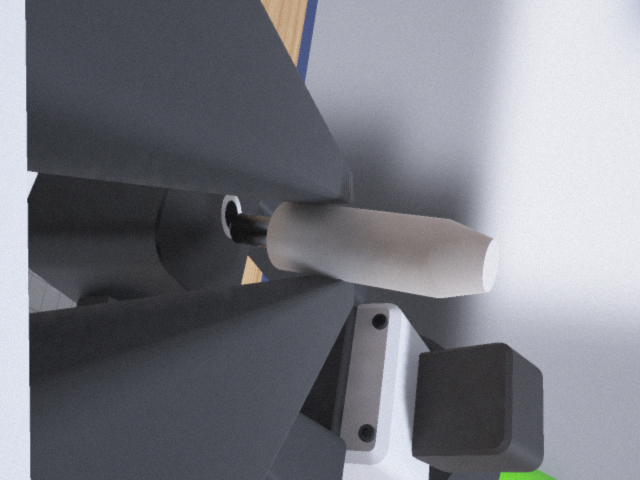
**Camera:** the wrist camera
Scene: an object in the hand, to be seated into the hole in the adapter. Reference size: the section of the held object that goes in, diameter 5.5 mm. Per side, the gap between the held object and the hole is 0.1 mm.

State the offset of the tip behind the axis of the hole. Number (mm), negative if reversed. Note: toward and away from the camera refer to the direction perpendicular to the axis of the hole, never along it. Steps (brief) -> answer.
Tip at (236, 227), hole at (231, 215)
Gap along the axis ≈ 2.6 mm
Pushed straight in, it lands at (223, 227)
Its miss has a component of 8.8 px toward the viewer
Scale that way ≈ 2.38 px/mm
Offset = 8.8 / 2.38 = 3.7 mm
=> -3.7
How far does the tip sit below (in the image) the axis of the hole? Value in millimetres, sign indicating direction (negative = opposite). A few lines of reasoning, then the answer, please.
Tip at (236, 227), hole at (231, 215)
Gap along the axis ≈ 2.6 mm
Pushed straight in, it lands at (223, 227)
Its miss has a component of 12.3 px toward the bottom of the picture
Scale that way ≈ 5.4 px/mm
Offset = 12.3 / 5.4 = 2.3 mm
=> 2.3
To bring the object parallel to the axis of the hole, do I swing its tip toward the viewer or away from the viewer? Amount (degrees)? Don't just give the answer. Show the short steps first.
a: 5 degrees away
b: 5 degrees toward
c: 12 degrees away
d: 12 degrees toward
If it were straight, the object would be seen about 65° from end-on
It's seen about 53° from end-on
Its back end leans 65 - 53 = 12° toward the viewer, so its tip points away from the viewer
=> d
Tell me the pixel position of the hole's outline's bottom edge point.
(231, 230)
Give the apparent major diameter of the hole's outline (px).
30
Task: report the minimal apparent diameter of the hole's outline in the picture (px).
13
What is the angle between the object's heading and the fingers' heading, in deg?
78
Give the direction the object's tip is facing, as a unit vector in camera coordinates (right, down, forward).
[-0.85, -0.13, 0.50]
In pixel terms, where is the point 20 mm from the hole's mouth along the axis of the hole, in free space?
(333, 213)
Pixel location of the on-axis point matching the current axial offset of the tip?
(244, 215)
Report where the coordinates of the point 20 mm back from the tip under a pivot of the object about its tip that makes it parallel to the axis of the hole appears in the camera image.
(342, 226)
